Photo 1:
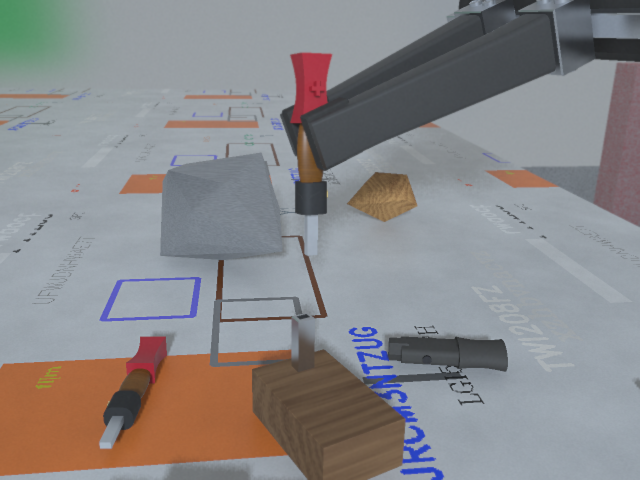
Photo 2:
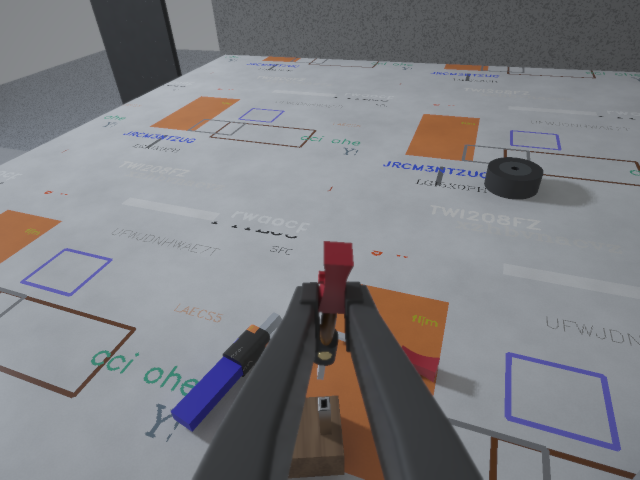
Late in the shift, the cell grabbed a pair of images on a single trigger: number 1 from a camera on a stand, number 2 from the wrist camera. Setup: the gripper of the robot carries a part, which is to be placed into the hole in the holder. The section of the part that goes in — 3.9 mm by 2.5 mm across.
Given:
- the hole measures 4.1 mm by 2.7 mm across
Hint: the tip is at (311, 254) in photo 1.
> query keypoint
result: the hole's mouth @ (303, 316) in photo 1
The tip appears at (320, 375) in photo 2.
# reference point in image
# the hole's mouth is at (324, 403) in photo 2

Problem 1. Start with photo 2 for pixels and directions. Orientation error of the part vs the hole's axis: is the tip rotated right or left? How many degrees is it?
Left, 7°
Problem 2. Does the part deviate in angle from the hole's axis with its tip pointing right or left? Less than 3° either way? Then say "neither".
Left
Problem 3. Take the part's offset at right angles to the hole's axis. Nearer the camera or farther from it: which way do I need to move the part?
Farther from it.
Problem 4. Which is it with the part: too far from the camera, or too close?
Too close to the camera, 2.4 mm.
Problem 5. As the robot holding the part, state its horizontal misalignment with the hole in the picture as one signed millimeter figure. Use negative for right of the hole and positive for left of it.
+1.0 mm
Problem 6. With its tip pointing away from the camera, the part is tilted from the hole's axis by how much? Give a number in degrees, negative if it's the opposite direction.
3
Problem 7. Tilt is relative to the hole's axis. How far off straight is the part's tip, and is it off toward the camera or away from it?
3°, away from the camera
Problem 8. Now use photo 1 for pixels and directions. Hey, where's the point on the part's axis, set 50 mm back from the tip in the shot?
(311, 110)
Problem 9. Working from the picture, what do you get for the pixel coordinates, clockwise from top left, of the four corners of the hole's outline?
(296, 316), (306, 314), (310, 317), (300, 319)
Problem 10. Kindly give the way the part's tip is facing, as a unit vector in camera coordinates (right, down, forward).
[0.00, 0.98, 0.20]
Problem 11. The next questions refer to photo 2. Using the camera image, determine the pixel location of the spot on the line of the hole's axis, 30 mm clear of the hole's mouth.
(321, 362)
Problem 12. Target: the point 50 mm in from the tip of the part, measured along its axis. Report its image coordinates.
(332, 292)
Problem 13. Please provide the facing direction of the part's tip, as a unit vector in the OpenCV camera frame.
[-0.07, 0.77, 0.63]
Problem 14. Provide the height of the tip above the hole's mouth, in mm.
24.1 mm
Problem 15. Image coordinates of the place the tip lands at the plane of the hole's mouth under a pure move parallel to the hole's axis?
(322, 408)
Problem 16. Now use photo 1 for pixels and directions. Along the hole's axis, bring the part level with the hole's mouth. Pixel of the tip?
(310, 316)
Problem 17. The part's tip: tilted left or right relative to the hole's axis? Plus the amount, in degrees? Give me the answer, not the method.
Right, 1°
